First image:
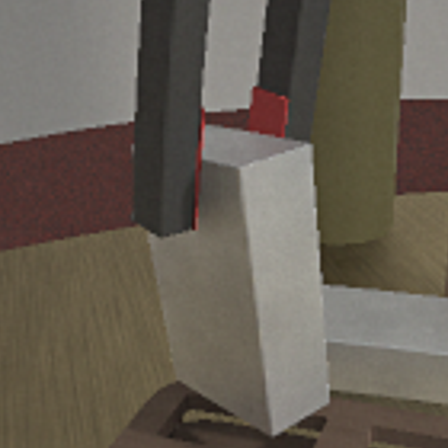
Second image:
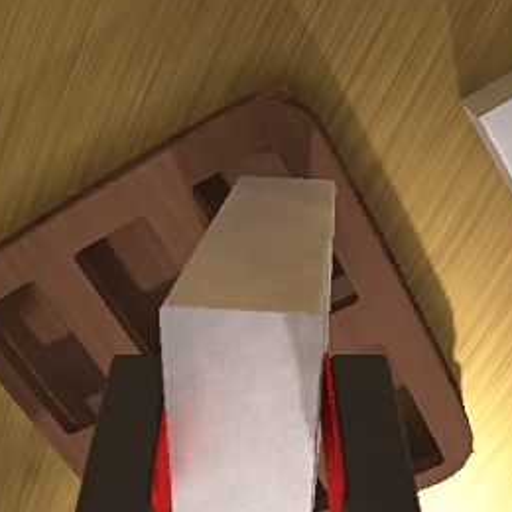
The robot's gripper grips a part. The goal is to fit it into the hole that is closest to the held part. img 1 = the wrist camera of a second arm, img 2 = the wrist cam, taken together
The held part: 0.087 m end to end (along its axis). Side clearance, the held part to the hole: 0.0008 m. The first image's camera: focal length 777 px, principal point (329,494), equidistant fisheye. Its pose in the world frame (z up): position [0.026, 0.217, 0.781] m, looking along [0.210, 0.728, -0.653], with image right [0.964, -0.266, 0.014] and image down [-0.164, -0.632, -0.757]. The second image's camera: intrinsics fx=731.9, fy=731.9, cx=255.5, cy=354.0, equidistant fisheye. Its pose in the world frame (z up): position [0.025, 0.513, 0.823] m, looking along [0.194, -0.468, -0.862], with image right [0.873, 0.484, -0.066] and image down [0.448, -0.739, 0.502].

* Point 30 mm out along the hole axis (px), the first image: (237,353)
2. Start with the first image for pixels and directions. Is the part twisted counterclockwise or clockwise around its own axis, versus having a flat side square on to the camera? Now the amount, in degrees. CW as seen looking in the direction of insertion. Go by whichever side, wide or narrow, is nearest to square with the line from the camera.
35 deg counterclockwise
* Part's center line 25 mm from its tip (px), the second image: (275,308)
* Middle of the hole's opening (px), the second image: (277,245)
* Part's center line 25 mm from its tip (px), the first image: (240,325)
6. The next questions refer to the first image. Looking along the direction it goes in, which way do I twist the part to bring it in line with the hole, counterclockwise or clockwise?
Twist it 30° counterclockwise.
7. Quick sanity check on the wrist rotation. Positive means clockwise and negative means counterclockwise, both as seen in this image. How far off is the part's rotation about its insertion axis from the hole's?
30°
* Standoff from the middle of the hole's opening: 15.2 mm
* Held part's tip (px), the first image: (249,389)
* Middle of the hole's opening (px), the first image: (242,426)
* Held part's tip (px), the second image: (284,272)
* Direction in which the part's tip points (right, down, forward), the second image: [0.12, -0.46, 0.88]
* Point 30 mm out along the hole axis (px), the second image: (272,288)
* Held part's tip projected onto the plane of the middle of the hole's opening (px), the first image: (251,425)
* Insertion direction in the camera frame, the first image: [-0.01, 0.76, 0.65]
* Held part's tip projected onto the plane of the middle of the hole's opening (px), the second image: (286,251)
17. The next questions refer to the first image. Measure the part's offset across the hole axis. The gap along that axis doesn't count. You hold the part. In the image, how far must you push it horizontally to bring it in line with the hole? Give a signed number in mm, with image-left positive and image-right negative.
+3.2 mm
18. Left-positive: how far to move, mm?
3.2 mm
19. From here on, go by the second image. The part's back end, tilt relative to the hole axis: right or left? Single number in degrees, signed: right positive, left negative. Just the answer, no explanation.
-3
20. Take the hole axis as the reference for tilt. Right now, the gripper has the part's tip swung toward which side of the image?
Right
